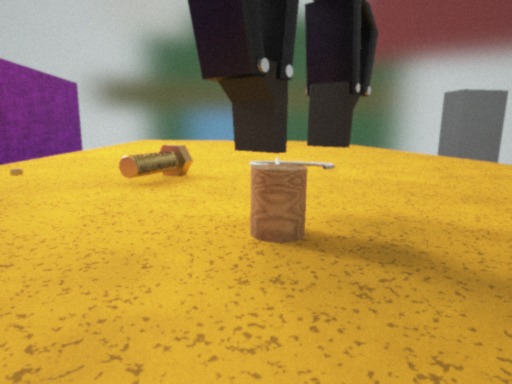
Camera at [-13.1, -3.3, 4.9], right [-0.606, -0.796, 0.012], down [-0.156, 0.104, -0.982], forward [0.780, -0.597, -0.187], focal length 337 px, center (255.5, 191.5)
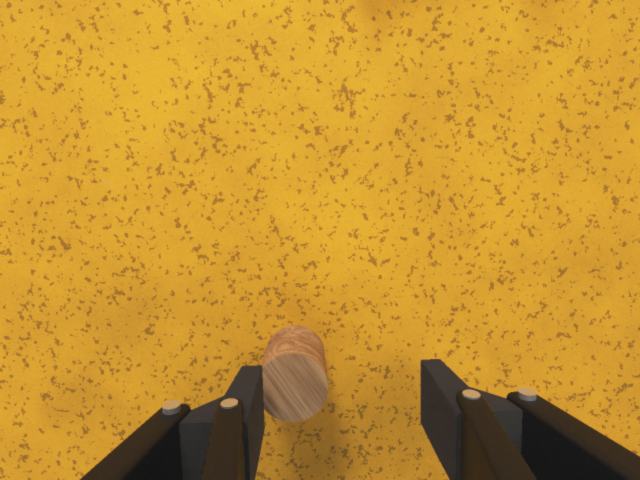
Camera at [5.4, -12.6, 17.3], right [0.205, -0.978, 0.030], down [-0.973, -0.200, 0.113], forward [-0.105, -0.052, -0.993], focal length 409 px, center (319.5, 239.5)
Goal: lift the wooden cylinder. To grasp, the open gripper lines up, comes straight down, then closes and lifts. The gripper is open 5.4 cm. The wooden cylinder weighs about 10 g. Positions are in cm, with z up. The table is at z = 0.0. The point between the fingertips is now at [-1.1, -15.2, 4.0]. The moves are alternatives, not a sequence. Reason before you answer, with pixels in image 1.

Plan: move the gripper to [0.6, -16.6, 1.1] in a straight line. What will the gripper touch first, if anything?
Path of the gripper's tip: [298, 148] to [293, 196]
Height above the table: 4.0 cm to 1.1 cm
After 1.0 cm, a finger hits the wooden cylinder at [285, 170].
Answer: The wooden cylinder

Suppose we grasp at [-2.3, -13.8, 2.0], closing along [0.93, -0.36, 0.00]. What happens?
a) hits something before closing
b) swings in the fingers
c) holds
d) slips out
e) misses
Open fingertips: [273, 184] and [320, 208]
Their height above the table: 2.0 cm
Way in: clear.
The fingers overlap it by 1.2 cm from their tips.
Width at the pads: 2.5 cm
Once gripped, the pads press on it head-on.
Weight: about 10 g
Center of mass: [278, 201], 0.4 cm horizontally from the middle of where it's gripped
The pads can hold that.
Answer: c

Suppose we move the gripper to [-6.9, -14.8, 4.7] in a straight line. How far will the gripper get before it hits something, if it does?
Path of the gripper's tip: [298, 148] to [410, 136]
Height above the table: 4.0 cm to 4.7 cm
Nothing is in the way.
Answer: All the way

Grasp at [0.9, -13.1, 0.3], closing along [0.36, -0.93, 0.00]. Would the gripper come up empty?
Open fingertips: [208, 231] and [267, 208]
Their height above the table: 0.3 cm
Way in: clear.
The fingers overlap it by 2.9 cm from their tips.
They only catch its edge, so the first finger pushes it aside.
Answer: Yes.

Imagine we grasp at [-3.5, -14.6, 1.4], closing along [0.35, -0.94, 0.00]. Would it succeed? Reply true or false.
Open fingertips: [298, 224] and [344, 199]
Their height above the table: 1.4 cm
Way in: clear.
The fingers overlap it by 1.8 cm from their tips.
They only catch its edge, so the first finger pushes it aside.
Answer: false
